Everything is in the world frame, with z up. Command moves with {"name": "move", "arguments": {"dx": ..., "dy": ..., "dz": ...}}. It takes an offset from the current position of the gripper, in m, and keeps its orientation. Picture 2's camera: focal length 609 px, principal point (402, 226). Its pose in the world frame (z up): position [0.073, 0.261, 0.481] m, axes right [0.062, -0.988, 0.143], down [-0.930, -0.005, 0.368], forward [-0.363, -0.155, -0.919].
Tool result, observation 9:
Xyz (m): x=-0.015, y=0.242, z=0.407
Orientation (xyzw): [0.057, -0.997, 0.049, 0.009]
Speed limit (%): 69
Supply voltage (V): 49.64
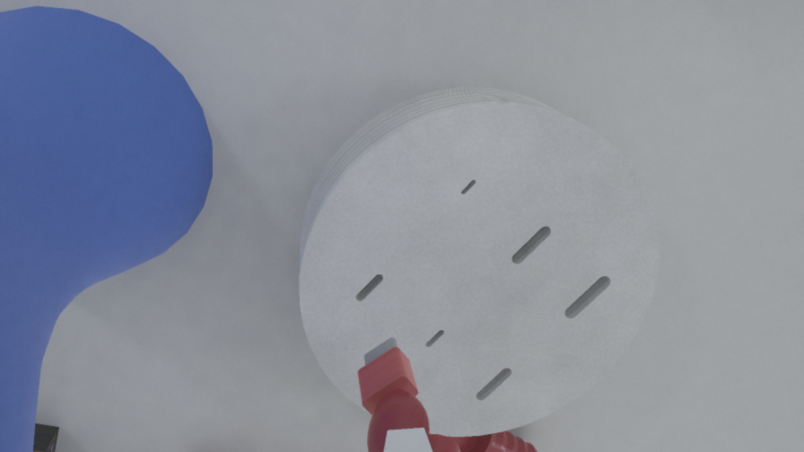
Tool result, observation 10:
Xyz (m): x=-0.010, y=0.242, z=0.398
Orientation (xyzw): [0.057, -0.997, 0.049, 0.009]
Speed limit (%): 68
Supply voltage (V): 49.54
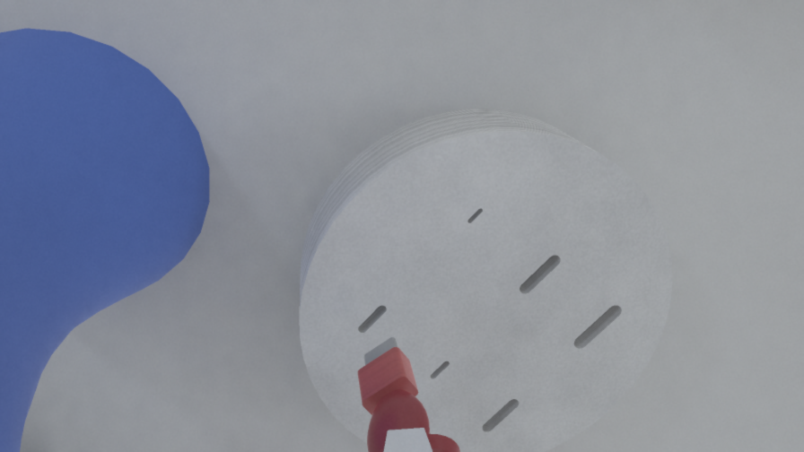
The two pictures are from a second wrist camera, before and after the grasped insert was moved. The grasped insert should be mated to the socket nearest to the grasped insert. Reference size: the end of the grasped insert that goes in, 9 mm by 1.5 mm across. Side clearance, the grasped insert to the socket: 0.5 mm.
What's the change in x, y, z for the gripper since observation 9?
x=0.005, y=0.000, z=-0.009

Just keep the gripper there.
{"name": "move", "arguments": {"dx": 0.000, "dy": 0.000, "dz": 0.000}}
